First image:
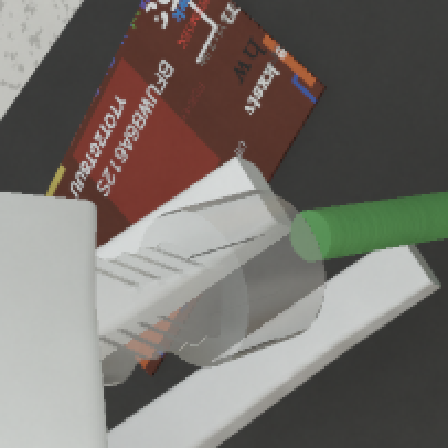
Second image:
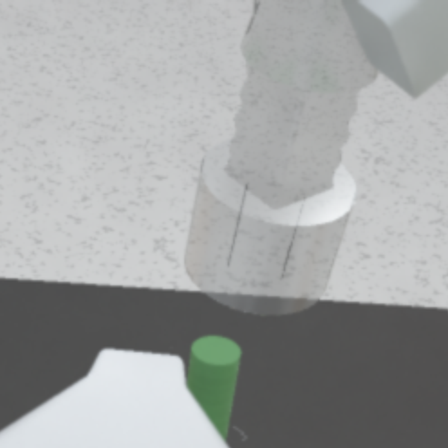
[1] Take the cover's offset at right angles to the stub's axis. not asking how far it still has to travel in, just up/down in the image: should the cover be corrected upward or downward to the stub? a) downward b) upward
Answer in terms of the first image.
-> b
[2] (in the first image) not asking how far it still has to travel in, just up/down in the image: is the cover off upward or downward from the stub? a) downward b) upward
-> a
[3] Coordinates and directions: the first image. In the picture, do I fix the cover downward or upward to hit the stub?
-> Fix it upward in the picture.
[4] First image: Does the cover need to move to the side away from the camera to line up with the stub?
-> Yes
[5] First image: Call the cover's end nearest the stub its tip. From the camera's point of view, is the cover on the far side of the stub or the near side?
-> The near side
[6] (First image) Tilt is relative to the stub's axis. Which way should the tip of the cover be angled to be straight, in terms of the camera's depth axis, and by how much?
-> Away from the camera, 5°
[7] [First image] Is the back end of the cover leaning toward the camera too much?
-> No
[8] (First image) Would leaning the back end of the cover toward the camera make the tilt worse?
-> No
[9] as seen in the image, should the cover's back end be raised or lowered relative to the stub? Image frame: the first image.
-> it should be raised.
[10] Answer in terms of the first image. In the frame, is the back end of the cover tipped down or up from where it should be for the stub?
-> down
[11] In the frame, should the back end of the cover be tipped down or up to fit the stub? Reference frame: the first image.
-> up
